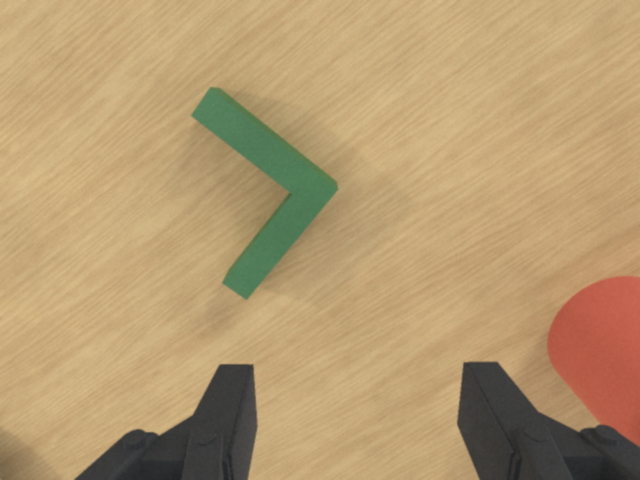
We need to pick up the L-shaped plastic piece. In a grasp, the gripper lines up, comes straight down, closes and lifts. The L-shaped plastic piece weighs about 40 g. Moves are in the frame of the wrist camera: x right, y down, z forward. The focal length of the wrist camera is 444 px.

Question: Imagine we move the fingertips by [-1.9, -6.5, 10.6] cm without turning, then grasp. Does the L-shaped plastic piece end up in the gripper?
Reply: Yes
